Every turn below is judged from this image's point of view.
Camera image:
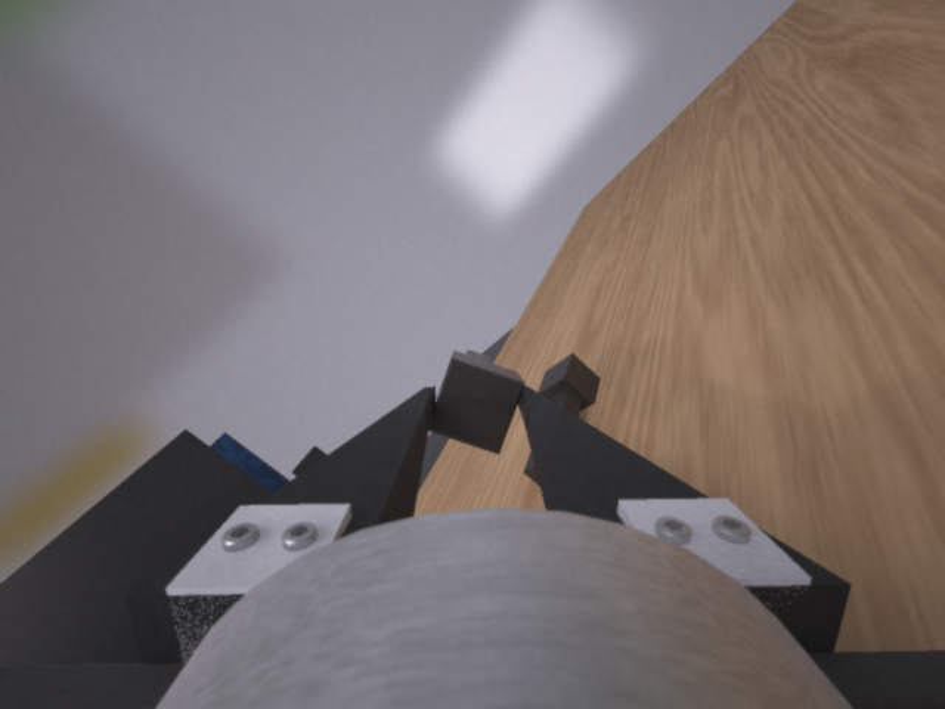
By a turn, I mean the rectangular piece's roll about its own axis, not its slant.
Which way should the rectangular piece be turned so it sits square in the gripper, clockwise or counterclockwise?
counterclockwise

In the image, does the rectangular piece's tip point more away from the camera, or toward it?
away

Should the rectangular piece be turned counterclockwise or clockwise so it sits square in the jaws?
counterclockwise
